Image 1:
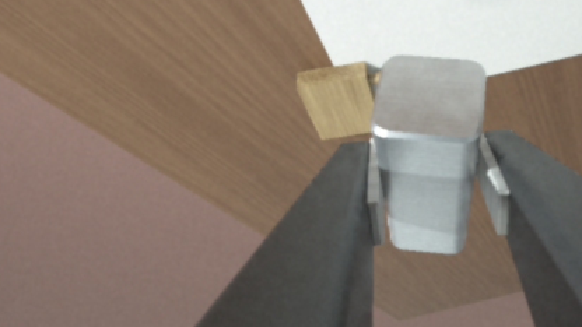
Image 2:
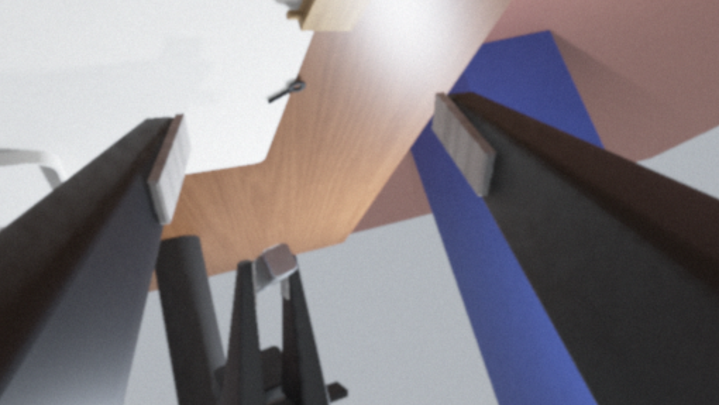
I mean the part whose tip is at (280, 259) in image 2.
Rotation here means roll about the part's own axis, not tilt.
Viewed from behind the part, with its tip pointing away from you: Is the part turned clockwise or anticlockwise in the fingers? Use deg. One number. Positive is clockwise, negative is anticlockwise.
+12

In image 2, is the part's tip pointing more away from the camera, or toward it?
Toward

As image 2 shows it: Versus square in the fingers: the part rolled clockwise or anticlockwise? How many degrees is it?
Anticlockwise, 12°
